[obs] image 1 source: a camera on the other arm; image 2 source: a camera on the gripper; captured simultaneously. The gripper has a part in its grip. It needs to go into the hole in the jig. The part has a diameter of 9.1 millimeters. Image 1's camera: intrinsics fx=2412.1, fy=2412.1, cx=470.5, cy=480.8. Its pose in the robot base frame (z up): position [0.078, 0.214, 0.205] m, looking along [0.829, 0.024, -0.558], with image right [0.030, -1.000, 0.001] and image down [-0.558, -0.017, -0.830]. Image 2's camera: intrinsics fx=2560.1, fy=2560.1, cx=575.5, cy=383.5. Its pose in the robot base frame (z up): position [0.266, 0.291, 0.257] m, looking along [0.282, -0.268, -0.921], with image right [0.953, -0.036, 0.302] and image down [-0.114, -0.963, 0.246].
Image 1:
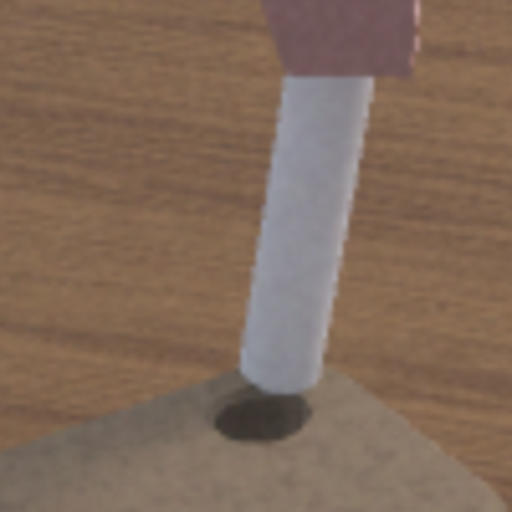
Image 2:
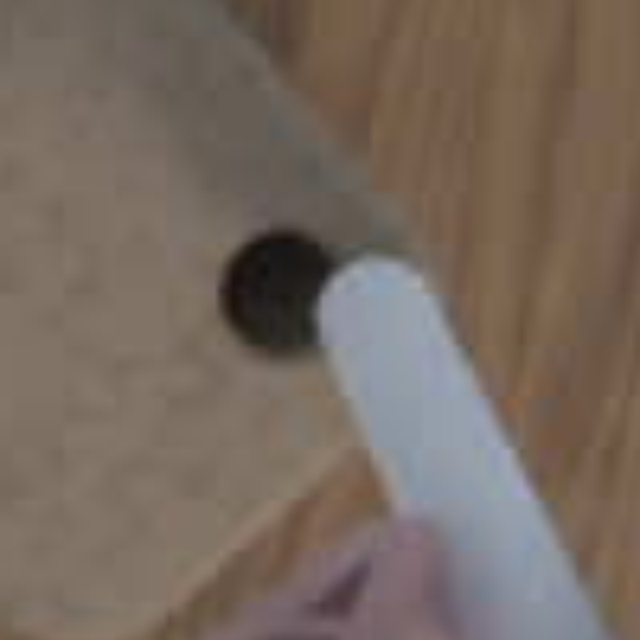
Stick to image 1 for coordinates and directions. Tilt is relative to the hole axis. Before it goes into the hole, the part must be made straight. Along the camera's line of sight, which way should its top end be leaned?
Away from the camera

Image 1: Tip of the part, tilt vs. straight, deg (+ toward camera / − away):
-4.1°

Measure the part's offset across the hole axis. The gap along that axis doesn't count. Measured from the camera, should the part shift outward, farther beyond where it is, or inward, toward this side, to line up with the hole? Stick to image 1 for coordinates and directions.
Inward

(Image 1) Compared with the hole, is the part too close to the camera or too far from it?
Too far

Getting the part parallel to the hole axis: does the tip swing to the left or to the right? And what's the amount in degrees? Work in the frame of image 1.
Right, 10.4°

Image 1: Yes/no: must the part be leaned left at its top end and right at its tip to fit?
yes
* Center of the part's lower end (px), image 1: [278, 375]
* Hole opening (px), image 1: [258, 414]
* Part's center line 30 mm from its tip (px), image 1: [318, 143]
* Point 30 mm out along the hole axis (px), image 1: [244, 168]
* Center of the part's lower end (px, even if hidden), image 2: [371, 307]
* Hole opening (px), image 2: [282, 294]
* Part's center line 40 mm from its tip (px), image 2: [486, 552]
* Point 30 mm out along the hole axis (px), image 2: [369, 389]
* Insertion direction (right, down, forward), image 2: [-0.30, -0.25, 0.92]
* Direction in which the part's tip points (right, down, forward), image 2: [-0.26, -0.43, 0.87]
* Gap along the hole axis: 1 mm
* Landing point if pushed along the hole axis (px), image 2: [369, 304]
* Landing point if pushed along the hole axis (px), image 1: [278, 382]

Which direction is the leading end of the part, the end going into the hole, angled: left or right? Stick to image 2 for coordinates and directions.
right

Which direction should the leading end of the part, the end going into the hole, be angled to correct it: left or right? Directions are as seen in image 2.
left

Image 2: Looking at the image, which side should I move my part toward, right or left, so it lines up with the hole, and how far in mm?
Left, 7 mm

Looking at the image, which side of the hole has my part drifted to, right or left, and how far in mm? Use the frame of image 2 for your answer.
Right, 7 mm
